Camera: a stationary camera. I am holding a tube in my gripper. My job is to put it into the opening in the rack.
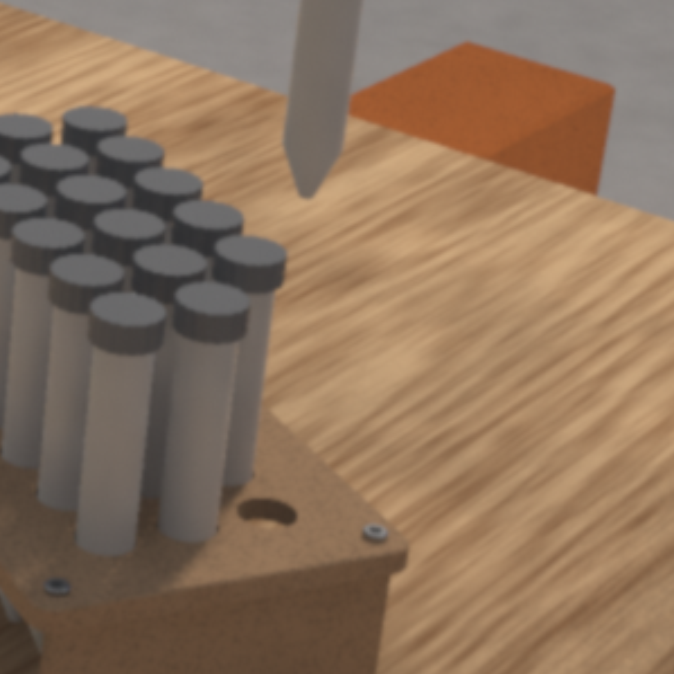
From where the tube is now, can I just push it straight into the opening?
Yes. It's lined up and straight, so slide it straight in.
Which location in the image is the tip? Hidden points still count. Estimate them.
(306, 196)
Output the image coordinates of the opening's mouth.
(267, 513)
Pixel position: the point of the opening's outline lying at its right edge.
(297, 517)
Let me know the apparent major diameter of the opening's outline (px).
62
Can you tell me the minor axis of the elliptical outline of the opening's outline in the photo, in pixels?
30
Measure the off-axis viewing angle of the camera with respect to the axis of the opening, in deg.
60.9
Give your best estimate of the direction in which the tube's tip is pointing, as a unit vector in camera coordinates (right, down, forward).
[-0.07, 0.91, 0.42]
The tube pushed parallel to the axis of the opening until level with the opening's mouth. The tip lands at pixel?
(266, 512)
